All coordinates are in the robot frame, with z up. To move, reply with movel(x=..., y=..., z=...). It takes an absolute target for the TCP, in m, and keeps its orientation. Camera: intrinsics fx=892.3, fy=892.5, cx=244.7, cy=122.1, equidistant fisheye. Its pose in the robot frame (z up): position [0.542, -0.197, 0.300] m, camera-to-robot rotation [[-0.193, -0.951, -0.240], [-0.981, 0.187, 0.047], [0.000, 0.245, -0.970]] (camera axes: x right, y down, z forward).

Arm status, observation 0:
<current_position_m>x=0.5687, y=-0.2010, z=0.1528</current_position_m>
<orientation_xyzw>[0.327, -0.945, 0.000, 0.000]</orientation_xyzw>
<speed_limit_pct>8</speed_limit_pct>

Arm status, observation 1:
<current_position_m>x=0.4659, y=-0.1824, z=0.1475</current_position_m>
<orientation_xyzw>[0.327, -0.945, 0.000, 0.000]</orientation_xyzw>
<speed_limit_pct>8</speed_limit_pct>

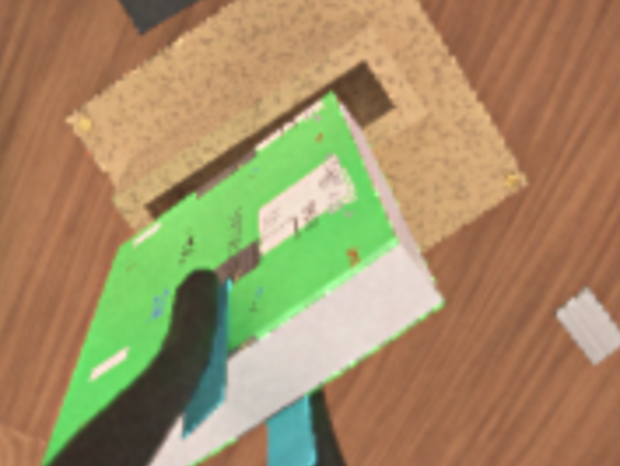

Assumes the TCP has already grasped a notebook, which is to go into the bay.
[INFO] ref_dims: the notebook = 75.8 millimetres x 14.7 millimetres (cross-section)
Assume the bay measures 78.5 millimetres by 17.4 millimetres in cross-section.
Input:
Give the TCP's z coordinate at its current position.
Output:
0.1475
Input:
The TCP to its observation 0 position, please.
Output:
movel(x=0.5687, y=-0.2010, z=0.1528)
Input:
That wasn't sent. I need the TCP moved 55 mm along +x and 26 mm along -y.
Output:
movel(x=0.5209, y=-0.2084, z=0.1475)
